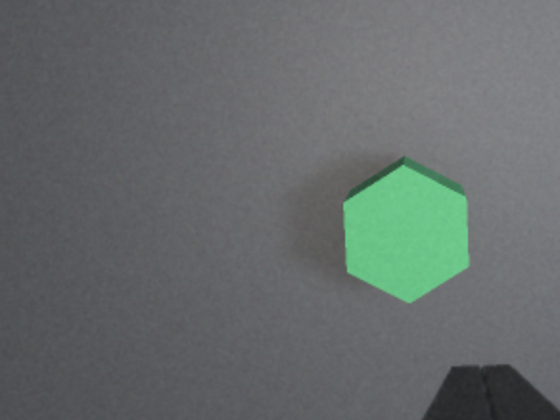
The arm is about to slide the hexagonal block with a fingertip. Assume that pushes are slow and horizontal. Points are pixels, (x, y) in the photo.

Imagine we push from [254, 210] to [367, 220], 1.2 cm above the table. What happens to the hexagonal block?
It slides along with almost no turn.
